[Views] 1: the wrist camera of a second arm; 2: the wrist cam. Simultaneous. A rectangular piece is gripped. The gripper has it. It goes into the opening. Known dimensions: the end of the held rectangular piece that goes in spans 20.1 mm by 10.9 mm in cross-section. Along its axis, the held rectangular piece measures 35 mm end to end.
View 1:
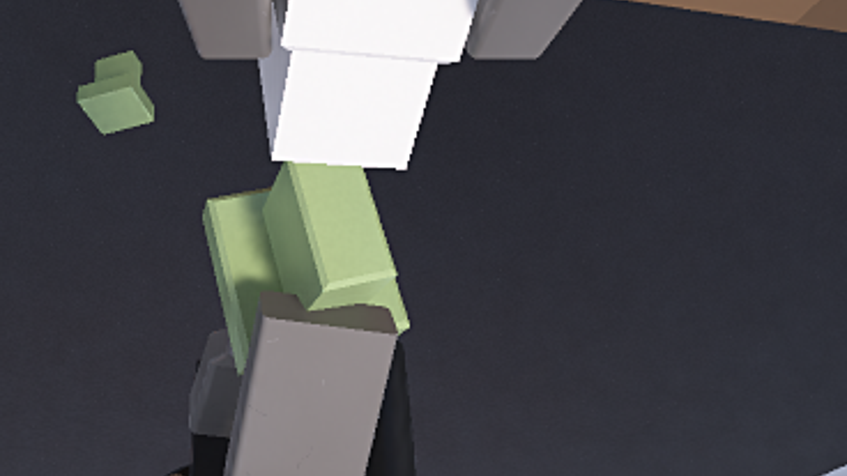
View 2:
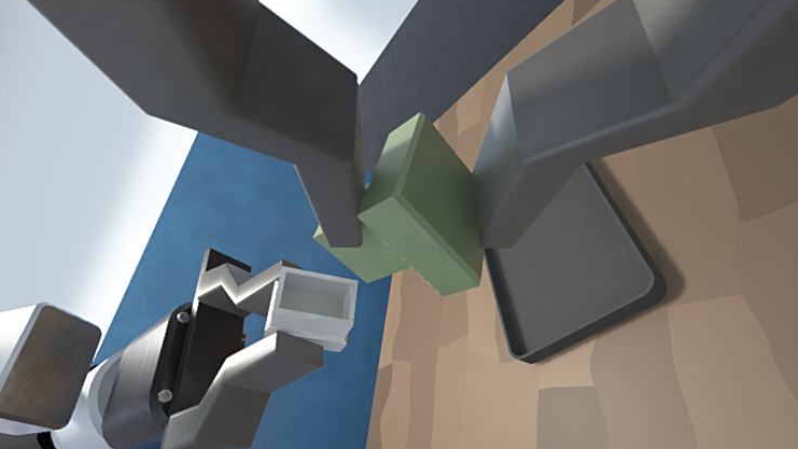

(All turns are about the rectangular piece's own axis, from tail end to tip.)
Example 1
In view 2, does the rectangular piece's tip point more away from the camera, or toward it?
Away
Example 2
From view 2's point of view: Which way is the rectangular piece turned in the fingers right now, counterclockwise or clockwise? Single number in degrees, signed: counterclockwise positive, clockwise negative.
-19
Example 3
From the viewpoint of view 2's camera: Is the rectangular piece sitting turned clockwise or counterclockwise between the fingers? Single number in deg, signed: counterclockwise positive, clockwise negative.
-19
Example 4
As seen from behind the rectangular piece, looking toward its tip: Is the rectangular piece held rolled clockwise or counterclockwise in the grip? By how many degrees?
Clockwise, 19°
